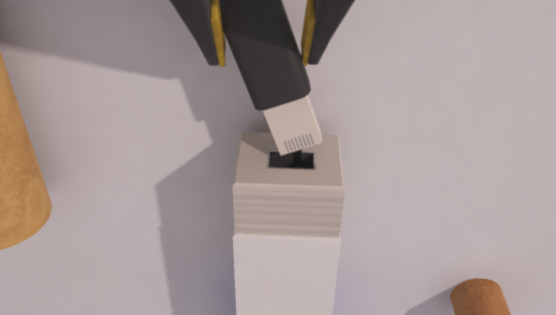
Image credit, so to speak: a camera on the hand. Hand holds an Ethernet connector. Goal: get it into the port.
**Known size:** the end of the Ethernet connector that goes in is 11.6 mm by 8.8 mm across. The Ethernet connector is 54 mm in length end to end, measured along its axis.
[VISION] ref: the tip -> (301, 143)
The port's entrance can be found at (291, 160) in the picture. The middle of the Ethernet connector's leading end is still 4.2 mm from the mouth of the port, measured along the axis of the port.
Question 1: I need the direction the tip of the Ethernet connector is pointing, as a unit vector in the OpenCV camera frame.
[0.34, 0.82, 0.46]
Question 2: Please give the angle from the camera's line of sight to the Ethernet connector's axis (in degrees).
62°
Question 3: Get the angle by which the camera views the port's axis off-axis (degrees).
52°
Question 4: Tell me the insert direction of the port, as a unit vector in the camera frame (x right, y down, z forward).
[0.00, 0.81, 0.59]
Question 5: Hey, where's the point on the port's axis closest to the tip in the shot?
(291, 147)
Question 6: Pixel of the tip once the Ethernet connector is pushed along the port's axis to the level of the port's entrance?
(300, 155)
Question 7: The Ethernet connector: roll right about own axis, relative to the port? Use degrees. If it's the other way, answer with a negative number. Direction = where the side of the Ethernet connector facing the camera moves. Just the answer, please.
+3
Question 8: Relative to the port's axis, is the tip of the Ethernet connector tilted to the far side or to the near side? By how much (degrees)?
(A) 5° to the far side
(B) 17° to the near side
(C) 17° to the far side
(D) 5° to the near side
D
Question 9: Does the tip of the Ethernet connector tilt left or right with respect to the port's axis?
Right
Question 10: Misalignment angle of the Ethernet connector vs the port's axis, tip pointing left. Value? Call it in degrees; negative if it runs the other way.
-20
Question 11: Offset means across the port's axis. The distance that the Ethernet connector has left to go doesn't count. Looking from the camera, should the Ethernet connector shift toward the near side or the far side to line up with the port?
Near side
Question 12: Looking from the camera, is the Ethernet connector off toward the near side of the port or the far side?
Far side
